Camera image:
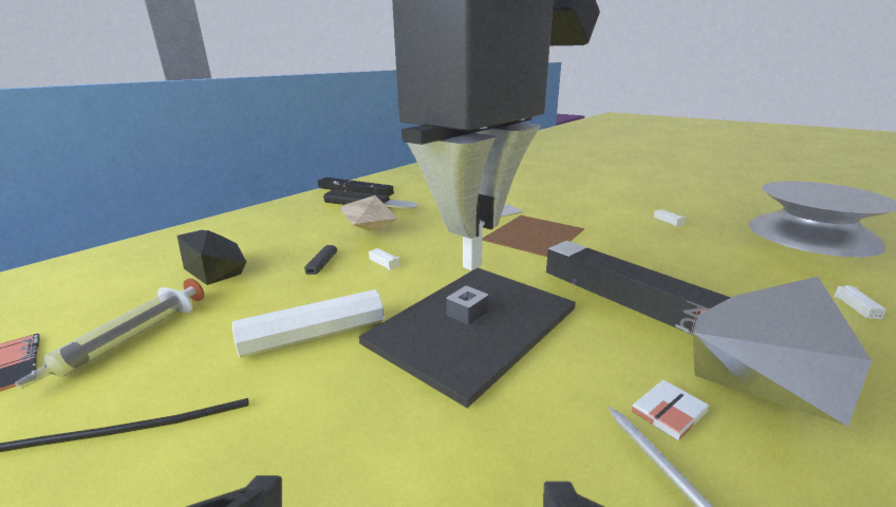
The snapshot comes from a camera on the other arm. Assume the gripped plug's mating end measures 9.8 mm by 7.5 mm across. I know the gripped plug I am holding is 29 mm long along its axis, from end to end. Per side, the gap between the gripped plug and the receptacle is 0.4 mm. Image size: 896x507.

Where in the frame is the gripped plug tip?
[472, 266]
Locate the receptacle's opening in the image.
[467, 296]
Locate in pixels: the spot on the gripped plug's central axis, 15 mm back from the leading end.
[472, 244]
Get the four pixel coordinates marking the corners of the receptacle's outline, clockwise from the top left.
[457, 297], [467, 291], [477, 295], [467, 301]
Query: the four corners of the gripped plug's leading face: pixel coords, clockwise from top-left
[462, 267], [473, 262], [482, 265], [471, 271]
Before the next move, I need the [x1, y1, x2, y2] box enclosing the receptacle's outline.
[457, 291, 477, 301]
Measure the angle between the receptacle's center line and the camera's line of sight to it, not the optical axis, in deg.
60°
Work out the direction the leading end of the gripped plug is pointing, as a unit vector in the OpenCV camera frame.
[0.01, 0.91, 0.42]
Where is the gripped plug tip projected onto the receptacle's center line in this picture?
[467, 265]
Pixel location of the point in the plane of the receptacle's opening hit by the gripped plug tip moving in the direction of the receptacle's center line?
[472, 297]
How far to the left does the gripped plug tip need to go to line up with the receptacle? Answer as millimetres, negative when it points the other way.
3.0
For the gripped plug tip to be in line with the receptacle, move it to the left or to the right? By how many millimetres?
Left, 3.0 mm
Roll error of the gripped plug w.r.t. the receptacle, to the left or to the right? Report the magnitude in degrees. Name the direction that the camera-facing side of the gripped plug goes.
Can't tell exactly from this view: probably between 31° left and 0°. I'd look again from closer, or from another side.
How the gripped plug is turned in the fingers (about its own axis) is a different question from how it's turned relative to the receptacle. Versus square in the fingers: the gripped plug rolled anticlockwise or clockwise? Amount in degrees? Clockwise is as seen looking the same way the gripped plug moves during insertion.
Can't tell exactly from this view: probably between 20° clockwise and 12° anticlockwise. I'd look again from closer, or from another side.
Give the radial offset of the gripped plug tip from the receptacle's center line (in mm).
3.3 mm
